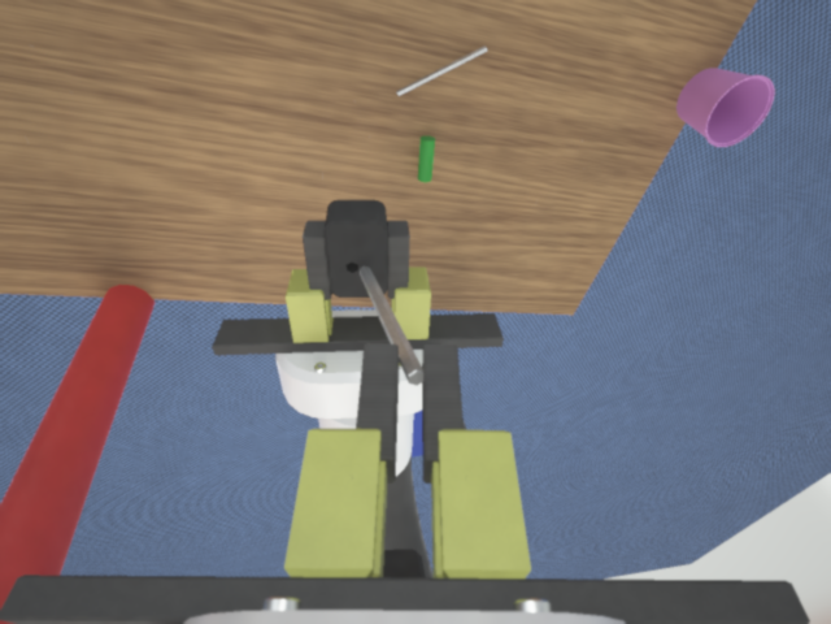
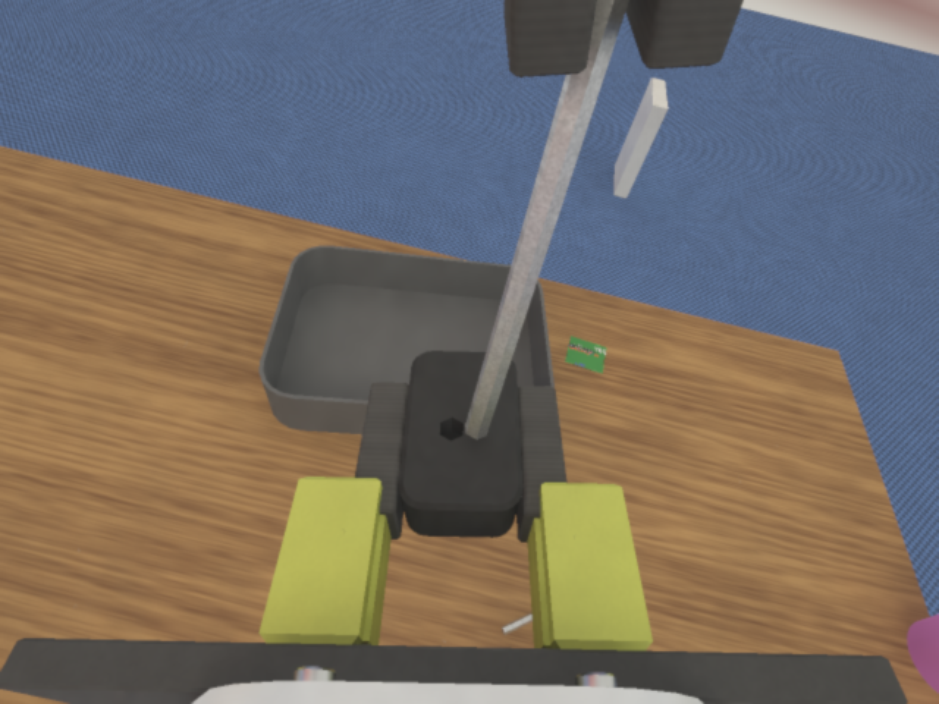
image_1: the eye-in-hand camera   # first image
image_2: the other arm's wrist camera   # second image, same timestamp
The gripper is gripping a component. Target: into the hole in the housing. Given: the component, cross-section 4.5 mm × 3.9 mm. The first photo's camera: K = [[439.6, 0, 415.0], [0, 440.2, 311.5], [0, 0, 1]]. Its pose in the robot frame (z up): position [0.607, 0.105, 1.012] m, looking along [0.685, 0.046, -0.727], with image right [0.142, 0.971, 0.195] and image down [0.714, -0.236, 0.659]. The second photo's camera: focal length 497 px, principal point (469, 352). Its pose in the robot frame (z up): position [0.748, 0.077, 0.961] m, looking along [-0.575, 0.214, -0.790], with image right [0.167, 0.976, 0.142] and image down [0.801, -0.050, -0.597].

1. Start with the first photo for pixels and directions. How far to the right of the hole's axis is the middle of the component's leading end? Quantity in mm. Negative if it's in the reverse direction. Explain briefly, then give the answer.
Leading end at (364, 270), hole at (352, 267)
Gap along the axis ≈ 0.9 mm
Pushed straight in, it lands at (364, 269)
Its miss has a component of 12.3 px right
Scale that way ≈ 2.7 px/mm
Offset = 12.3 / 2.7 = 4.6 mm
=> 4.6
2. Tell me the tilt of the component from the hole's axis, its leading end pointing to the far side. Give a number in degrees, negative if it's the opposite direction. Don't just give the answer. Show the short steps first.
Leading end at (364, 270)
50 mm back along its center line: (394, 331)
If it were straight, that would be at (363, 374)
The difference has a component of 35.6 px to the near side
At about 2.43 px/mm, that's 35.6 / 2.43 = 14.7 mm
Its back end leans asin(14.7 / 50) = 17° that way, so its leading end points to the far side
=> 17
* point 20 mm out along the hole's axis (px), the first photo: (350, 302)
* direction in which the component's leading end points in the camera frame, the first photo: [-0.26, -0.41, 0.87]
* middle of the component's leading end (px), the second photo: (475, 431)
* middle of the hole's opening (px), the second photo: (451, 428)
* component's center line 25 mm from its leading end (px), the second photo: (509, 322)
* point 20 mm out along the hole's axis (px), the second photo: (451, 368)
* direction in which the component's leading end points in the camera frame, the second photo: [-0.21, 0.79, 0.58]
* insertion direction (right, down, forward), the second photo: [-0.02, 0.60, 0.80]
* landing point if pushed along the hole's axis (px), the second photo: (475, 433)
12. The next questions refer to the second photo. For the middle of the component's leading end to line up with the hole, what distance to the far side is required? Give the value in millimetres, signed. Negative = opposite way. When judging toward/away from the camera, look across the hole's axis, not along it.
0.9
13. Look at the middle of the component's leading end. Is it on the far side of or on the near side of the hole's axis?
near side
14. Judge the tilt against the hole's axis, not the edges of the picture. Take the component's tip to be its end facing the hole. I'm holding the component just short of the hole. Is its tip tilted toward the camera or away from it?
Toward the camera.
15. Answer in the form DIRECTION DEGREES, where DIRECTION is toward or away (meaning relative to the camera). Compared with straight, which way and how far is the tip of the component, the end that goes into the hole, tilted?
toward 17
